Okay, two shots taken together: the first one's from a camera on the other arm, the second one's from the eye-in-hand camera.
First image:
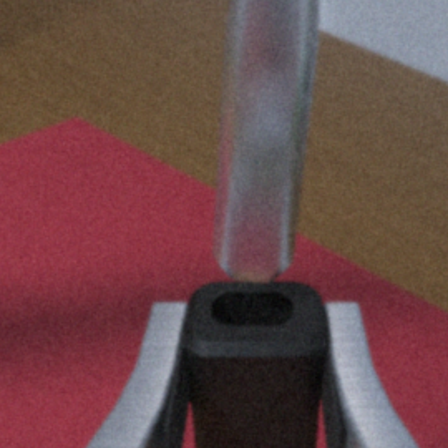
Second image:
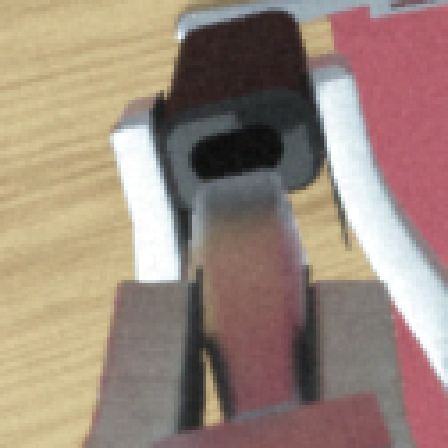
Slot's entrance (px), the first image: x=252, y=308
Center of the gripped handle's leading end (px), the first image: x=251, y=274
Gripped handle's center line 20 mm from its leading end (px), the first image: x=260, y=171
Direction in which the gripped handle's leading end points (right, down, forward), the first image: [-0.08, 0.94, 0.32]
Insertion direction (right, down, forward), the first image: [0.00, 0.88, 0.48]
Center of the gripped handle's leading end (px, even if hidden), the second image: x=239, y=191
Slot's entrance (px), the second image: x=237, y=154
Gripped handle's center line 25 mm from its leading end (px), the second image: x=244, y=233
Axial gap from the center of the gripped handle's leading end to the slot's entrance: 10.5 mm
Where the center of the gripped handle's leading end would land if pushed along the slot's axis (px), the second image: x=240, y=165
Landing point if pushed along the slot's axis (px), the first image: x=252, y=316
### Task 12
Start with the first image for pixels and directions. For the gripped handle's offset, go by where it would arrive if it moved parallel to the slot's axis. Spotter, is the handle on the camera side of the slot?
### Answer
Yes
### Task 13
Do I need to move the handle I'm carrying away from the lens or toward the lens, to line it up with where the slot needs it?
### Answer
I need to move it away from the lens.
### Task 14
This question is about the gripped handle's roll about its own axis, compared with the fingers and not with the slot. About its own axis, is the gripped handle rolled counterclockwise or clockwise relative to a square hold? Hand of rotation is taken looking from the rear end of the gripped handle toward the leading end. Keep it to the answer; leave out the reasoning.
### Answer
Counterclockwise
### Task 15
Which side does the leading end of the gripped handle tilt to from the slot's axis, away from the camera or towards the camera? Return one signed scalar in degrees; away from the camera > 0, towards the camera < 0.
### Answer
-10
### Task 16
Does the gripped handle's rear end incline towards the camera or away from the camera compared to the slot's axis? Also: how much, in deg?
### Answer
10° away
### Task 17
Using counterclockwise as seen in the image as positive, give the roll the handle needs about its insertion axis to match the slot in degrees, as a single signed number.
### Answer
3
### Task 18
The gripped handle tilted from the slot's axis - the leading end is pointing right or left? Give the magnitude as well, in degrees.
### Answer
5° left
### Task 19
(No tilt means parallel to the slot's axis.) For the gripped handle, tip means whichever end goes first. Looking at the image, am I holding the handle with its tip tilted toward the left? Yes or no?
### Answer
Yes
